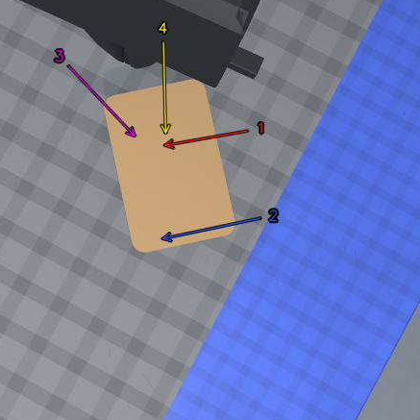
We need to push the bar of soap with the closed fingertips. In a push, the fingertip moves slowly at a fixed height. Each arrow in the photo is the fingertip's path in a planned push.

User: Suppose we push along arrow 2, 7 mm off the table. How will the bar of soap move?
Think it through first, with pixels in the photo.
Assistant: The push goes from (260, 218) to (162, 238).
In the photo, it goes mostly left.
The center of mass is at (167, 169).
The push's line passes below the center of mass.
Pushing left, below the center of mass, turns it clockwise.
Answer: It slides, and turns clockwise by about 45° (seen from above).
